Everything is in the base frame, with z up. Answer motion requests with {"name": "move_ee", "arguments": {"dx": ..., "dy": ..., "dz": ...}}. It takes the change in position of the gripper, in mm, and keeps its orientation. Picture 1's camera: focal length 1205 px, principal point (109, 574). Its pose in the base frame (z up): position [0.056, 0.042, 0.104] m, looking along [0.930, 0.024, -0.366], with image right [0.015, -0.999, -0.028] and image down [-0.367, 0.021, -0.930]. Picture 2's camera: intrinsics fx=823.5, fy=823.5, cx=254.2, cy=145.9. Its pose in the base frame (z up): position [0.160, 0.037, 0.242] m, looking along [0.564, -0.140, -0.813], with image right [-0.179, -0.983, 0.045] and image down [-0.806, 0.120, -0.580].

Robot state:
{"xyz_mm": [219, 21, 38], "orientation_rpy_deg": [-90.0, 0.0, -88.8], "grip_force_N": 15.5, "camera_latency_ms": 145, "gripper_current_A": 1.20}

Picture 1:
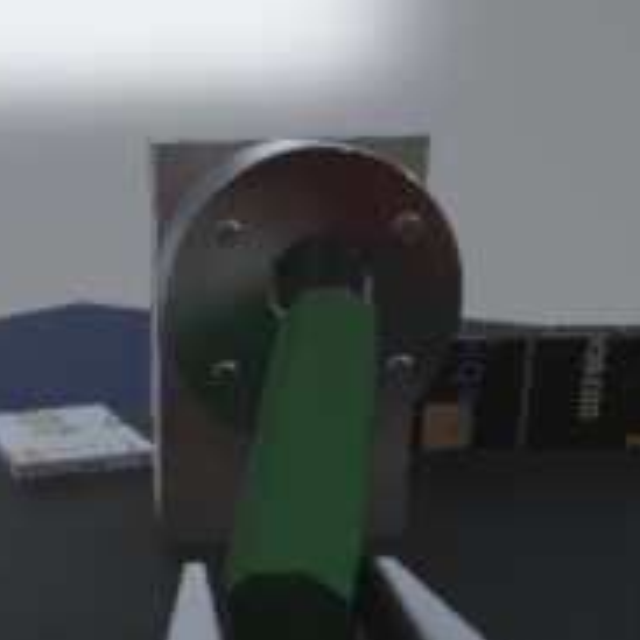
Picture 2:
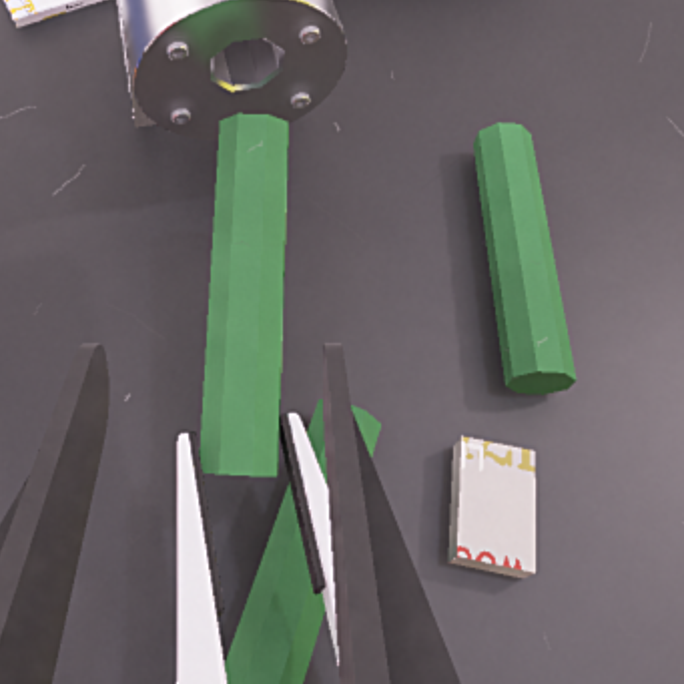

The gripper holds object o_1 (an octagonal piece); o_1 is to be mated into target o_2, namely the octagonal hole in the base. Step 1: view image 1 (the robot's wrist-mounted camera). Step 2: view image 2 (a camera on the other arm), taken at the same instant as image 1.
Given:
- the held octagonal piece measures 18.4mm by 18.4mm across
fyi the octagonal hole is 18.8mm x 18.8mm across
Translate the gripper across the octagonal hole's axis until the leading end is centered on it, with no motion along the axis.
{"name": "move_ee", "arguments": {"dx": 0, "dy": -1, "dz": 7}}

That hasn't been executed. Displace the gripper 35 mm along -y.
{"name": "move_ee", "arguments": {"dx": 0, "dy": -35, "dz": 0}}
